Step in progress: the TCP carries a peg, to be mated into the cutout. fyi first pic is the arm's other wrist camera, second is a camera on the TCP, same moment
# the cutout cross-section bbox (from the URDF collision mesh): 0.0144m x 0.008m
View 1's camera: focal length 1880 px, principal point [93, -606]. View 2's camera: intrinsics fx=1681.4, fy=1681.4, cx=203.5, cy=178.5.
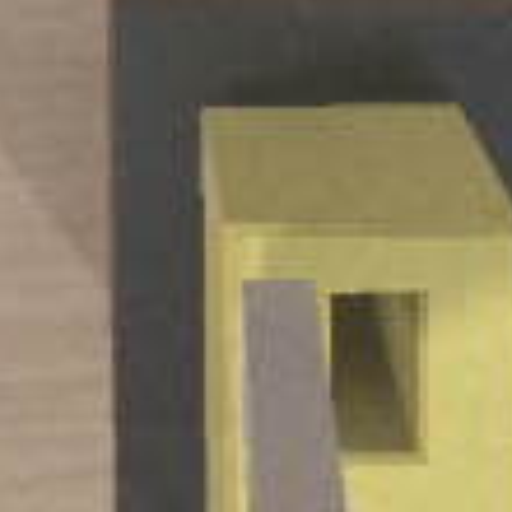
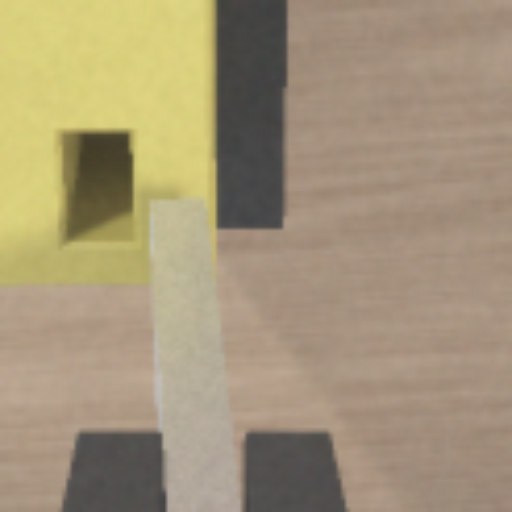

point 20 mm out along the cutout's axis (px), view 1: [414, 501]
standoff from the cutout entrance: 4.9 mm

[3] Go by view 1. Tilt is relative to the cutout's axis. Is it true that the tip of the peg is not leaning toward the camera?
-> Yes

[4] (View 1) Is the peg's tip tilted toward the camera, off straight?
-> No.
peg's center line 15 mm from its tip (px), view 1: [286, 439]
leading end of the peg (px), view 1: [278, 352]
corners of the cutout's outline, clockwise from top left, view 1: [330, 295], [419, 294], [421, 457], [332, 458]
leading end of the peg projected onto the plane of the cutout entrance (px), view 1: [272, 325]
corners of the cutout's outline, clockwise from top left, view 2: [60, 134], [131, 134], [134, 245], [66, 245]
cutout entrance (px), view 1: [375, 376]

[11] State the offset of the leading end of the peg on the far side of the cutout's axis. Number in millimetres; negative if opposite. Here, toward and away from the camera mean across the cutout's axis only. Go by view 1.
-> -6.7
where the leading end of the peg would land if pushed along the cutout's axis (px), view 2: [178, 225]
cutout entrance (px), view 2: [98, 190]
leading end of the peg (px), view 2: [178, 246]
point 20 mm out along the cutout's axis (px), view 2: [86, 280]

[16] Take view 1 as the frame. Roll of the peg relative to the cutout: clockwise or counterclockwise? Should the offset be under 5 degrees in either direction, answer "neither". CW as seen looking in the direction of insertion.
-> neither
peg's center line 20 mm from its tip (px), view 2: [186, 345]

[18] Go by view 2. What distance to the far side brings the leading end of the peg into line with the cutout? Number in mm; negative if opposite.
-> -3.7

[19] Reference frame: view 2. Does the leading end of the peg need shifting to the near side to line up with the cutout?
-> yes
